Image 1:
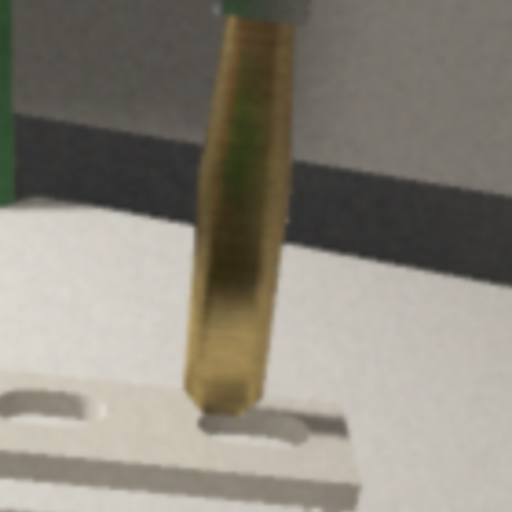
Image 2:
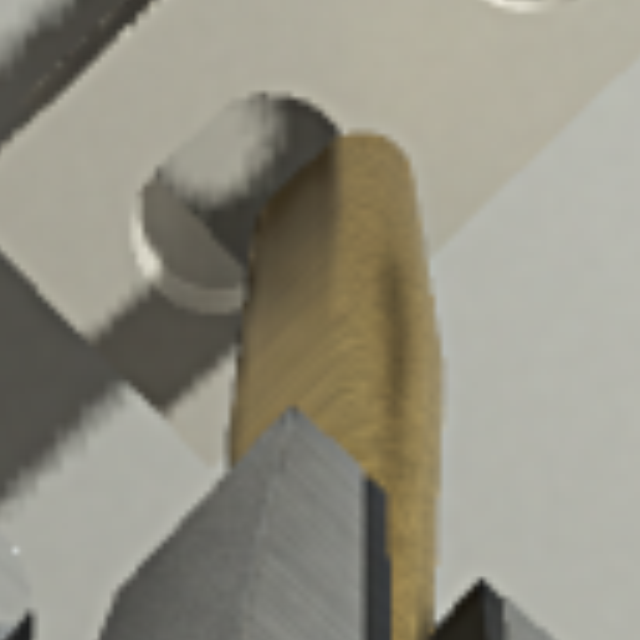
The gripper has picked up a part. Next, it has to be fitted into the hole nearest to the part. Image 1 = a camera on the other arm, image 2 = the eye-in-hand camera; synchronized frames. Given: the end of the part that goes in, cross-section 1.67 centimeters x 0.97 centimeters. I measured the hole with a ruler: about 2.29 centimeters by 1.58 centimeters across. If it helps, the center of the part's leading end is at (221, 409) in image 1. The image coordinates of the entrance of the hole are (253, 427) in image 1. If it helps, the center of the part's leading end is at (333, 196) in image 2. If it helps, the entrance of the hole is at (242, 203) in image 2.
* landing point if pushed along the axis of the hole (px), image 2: (333, 193)
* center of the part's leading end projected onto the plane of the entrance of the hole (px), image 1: (221, 412)
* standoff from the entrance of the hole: 1 mm
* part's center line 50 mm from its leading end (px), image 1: (247, 153)
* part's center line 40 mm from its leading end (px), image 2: (335, 380)
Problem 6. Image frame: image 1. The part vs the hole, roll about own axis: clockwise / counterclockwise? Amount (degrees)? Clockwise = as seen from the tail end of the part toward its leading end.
clockwise, 0.1 deg
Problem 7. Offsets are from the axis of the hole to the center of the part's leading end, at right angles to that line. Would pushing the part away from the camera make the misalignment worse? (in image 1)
Yes
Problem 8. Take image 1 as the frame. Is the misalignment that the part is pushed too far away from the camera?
Yes
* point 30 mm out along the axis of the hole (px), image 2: (217, 328)
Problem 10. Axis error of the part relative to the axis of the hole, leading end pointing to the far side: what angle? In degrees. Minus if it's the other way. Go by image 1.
-1.0
